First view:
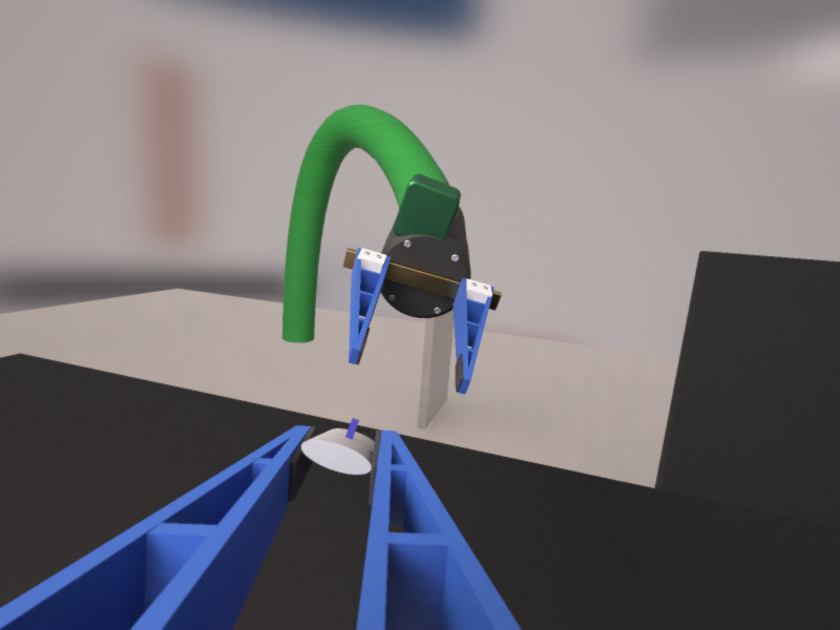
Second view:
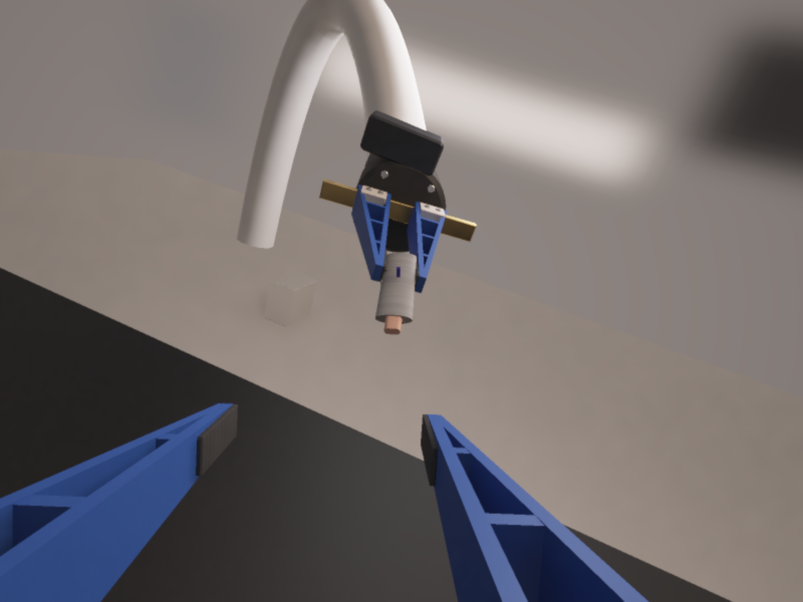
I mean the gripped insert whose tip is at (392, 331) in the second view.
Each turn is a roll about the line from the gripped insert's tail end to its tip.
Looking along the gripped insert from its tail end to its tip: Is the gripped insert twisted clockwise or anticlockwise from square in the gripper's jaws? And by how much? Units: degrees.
Clockwise, 16°
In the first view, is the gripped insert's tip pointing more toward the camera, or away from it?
Away
